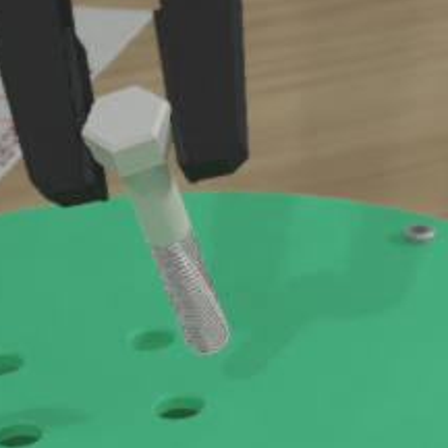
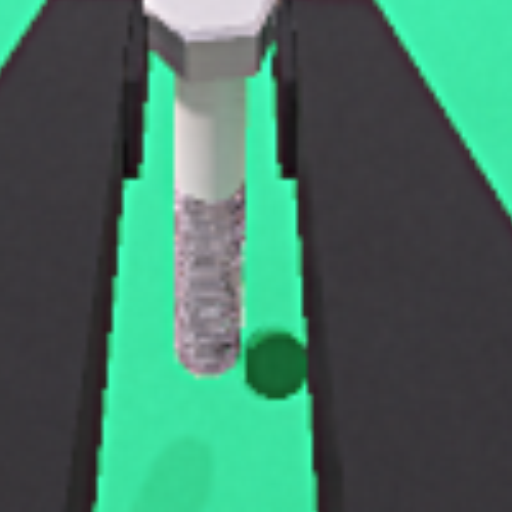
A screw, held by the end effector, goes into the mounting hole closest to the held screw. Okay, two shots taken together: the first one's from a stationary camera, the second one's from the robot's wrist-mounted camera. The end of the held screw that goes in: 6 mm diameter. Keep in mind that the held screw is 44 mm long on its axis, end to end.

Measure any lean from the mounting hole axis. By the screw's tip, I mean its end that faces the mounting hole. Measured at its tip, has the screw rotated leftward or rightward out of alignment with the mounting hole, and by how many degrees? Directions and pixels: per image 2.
Leftward, 9°
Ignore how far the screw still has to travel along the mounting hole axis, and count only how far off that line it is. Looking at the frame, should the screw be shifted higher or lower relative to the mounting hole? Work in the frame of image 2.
Higher
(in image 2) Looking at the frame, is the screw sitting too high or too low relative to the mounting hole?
Too low
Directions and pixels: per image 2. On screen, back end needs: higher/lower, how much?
Lower, 24°
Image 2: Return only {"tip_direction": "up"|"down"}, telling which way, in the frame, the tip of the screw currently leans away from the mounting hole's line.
{"tip_direction": "down"}
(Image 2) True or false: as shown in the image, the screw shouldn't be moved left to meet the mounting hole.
True
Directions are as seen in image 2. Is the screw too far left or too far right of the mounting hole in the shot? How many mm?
Left, 4.7 mm
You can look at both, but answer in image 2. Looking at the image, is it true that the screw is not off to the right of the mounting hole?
Yes
